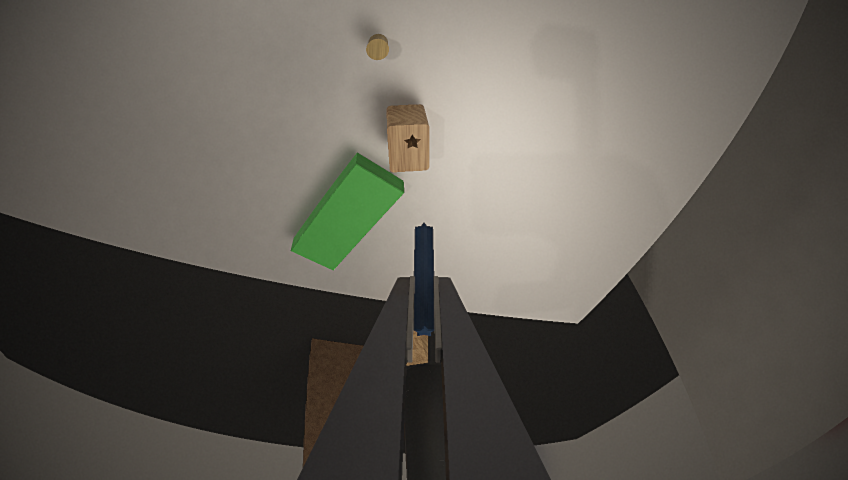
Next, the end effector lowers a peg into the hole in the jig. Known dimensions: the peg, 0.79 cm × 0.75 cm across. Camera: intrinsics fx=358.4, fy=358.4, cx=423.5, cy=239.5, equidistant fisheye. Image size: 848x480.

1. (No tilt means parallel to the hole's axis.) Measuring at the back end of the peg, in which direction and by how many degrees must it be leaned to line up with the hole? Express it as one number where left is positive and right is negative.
-5.9°

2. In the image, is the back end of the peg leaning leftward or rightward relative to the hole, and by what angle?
Leftward, 5.9°

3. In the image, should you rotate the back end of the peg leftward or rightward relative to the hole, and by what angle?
Rightward, 5.9°

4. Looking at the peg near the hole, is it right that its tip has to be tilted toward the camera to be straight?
No

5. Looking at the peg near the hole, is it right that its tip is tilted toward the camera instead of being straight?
Yes

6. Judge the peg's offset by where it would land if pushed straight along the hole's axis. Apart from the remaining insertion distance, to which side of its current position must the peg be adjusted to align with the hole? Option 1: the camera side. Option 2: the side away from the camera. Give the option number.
1

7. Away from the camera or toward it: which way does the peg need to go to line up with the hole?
toward
